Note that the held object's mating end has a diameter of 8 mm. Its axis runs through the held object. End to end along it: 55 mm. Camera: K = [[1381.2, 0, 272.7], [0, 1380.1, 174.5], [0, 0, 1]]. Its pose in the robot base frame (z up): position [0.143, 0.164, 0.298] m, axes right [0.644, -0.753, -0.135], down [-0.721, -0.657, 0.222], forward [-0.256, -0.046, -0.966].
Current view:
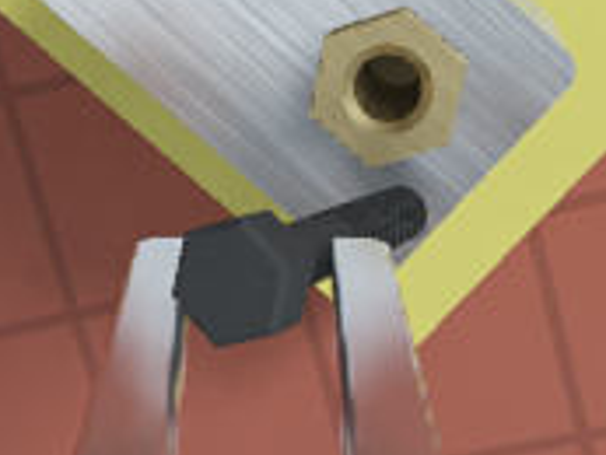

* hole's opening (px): (387, 89)
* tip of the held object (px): (401, 213)
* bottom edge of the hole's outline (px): (386, 124)
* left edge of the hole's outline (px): (352, 89)
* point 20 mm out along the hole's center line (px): (378, 116)
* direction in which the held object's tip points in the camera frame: [0.41, -0.11, 0.91]
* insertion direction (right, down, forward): [0.14, -0.22, 0.97]
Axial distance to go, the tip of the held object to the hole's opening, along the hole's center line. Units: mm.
Hard to tell when looking along the axis: probably 0 to 11 mm. A look from the side would settle it.
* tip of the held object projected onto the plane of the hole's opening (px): (401, 211)
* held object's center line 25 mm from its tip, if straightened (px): (391, 265)
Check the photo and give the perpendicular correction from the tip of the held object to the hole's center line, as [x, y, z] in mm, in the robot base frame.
[11.4, 12.8, 0.0]
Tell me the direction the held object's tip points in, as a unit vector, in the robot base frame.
[0.11, -0.28, -0.95]
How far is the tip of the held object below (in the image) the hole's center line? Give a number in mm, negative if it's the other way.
+17.0
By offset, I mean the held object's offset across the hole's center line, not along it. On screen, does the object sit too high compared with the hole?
No
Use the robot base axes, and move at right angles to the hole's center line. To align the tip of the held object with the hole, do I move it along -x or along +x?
+x
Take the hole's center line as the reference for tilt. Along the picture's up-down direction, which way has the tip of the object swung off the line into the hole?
Downward
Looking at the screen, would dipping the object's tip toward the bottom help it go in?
No
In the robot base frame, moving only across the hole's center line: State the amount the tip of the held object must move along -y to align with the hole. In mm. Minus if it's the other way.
-12.8
